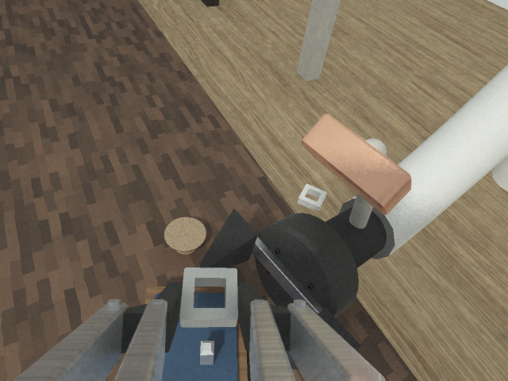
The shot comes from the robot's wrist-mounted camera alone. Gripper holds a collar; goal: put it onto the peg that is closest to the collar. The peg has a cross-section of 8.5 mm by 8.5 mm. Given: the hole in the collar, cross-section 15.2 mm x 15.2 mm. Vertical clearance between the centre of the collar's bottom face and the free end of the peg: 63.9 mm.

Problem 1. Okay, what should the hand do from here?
It's lined up and straight, so push it straight on.
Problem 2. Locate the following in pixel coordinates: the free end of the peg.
[207, 346]
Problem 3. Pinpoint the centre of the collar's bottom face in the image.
[209, 300]
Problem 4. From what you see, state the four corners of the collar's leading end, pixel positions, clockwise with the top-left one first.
[184, 276], [235, 277], [236, 327], [180, 327]
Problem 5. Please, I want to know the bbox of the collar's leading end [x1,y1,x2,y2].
[180, 276, 236, 327]
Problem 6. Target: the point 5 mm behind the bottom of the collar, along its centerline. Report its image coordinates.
[209, 296]
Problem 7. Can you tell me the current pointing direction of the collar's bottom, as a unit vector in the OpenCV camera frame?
[-0.11, 0.67, 0.73]
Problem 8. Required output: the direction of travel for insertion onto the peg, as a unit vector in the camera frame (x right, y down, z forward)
[-0.11, 0.67, 0.74]
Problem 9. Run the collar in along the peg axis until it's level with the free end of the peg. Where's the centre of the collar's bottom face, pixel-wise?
[207, 345]
